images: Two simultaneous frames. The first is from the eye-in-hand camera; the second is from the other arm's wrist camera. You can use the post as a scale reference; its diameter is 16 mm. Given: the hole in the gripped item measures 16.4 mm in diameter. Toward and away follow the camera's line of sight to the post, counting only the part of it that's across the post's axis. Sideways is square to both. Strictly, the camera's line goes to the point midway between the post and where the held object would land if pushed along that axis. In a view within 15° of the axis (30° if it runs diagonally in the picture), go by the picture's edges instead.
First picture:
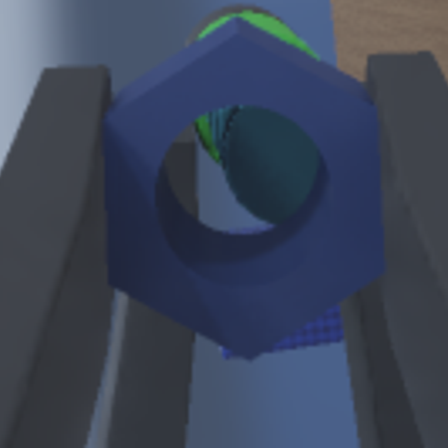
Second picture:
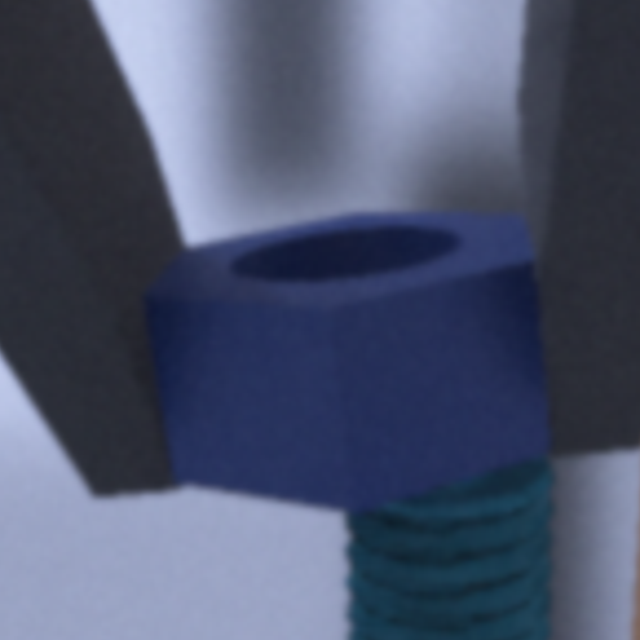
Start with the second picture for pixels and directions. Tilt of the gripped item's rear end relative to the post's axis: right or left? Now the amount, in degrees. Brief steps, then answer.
Leading end at (369, 432)
10 mm back along its center line: (352, 301)
If it were straight, that would be at (366, 300)
The difference has a component of 13.5 px left
At about 14.1 px/mm, that's 13.5 / 14.1 = 1.0 mm
Its rear end leans asin(1.0 / 10) = 6° that way, so its leading end points right
=> 6 degrees left
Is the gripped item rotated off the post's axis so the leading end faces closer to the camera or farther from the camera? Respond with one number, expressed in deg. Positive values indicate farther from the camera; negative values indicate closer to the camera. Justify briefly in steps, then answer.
If it were straight, the gripped item would be seen about 69° from end-on
It's seen about 69° from end-on
Its rear end leans 69 - 69 = 0°
=> 0
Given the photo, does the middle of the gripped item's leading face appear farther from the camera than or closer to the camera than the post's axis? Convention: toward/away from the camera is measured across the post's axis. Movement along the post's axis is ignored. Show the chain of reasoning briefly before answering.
The second picture: leading end at (369, 432), post at (448, 461)
The first picture: leading end at (241, 155), post at (293, 156)
Let g be the gap along the axis, d the offset away from the second picture's camera, and s the offset to the right in the second picture
s ≈ -5.8 mm
In the second picture it looks 2.2 mm out along the axis: 0.92 g + 0.39 d + 0.01 s = 2.2
In the first picture it looks -2.9 mm out along the axis: 0.3 g - 0.85 d + 0.42 s = -2.9
Solving: g = 1.9 mm, d = 1.2 mm
=> farther
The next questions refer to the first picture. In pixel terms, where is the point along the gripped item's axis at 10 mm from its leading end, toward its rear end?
(242, 183)
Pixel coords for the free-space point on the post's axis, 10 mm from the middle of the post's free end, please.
(309, 184)
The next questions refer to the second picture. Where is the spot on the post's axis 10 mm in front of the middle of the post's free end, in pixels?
(448, 331)
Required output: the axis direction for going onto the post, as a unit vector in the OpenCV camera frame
[0.00, 0.95, 0.33]
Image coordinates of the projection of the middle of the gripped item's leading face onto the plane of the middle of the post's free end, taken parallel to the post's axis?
(369, 456)
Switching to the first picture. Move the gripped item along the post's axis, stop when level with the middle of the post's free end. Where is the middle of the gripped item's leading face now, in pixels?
(239, 150)
